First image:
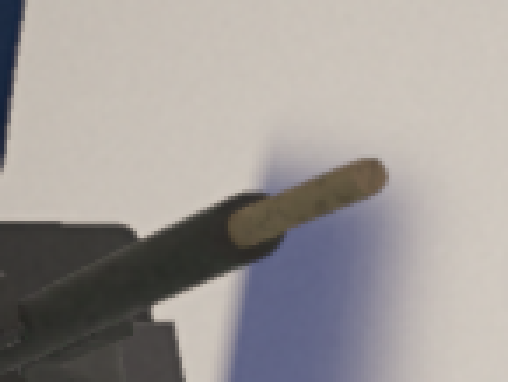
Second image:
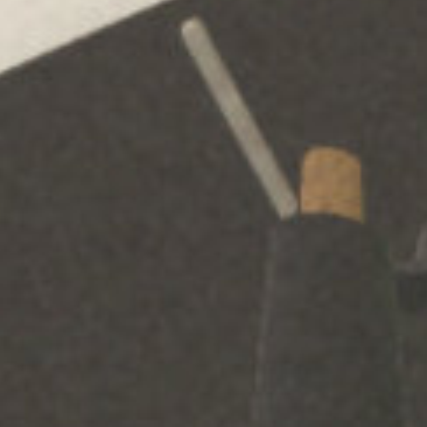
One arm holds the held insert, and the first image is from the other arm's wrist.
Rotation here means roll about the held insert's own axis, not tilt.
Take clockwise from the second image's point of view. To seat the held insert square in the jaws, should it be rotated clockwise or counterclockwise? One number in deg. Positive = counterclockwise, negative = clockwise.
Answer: 17
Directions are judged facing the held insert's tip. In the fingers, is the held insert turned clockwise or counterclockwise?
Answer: counterclockwise
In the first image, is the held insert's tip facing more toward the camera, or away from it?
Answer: toward
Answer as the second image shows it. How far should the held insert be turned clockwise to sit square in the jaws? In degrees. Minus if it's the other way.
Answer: -17
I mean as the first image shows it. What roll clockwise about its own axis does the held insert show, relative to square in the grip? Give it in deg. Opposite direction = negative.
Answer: -17
